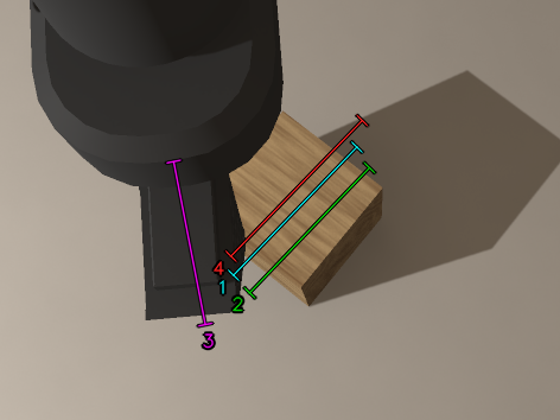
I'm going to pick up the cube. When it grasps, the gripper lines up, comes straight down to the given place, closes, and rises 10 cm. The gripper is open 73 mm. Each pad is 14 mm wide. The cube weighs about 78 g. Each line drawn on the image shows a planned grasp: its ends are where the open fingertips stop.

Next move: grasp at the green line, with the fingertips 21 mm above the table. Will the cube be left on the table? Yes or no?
No
